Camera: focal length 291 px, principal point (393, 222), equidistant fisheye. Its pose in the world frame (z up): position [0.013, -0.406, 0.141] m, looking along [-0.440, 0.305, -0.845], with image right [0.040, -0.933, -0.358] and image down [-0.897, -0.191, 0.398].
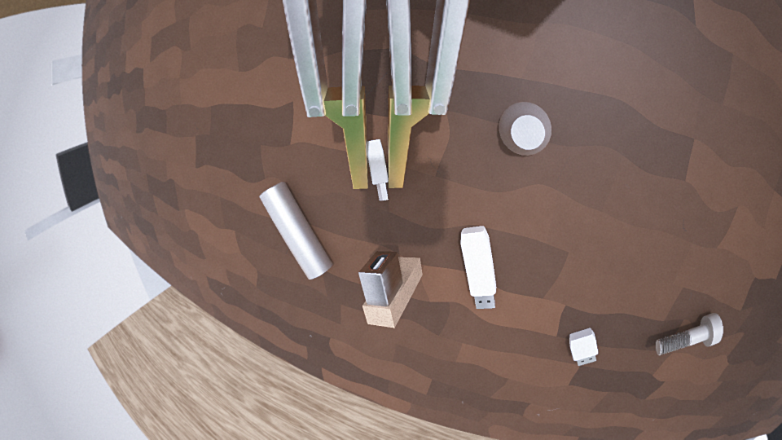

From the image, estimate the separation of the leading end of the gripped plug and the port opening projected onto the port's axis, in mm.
25.5 mm
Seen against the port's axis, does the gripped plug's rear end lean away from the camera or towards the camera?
away
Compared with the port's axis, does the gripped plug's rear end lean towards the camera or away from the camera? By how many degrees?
away, 8°
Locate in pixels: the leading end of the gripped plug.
(383, 198)
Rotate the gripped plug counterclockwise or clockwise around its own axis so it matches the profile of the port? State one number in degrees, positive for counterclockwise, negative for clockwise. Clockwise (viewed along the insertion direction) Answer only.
-24
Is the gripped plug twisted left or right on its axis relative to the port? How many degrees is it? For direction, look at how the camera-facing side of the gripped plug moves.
right, 24°
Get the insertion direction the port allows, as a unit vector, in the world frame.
[-0.97, -0.22, 0.00]
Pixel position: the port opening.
(378, 261)
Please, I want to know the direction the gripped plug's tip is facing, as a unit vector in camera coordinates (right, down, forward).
[0.17, 0.96, 0.23]
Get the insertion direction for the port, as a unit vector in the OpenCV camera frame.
[0.17, 0.92, 0.36]
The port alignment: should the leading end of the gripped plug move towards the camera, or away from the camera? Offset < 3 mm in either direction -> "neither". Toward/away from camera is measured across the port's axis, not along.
towards
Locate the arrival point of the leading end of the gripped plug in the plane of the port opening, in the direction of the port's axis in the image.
(392, 241)
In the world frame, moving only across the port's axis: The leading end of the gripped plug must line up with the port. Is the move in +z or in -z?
+z
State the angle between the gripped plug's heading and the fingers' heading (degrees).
39°
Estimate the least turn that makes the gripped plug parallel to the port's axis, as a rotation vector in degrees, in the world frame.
[2, -7, -3]
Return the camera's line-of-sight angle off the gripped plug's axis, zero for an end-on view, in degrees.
82°
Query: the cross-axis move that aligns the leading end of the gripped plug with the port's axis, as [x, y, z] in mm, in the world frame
[0.2, -1.1, 21.6]
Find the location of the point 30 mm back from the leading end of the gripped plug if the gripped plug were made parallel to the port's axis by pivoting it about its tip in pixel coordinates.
(373, 142)
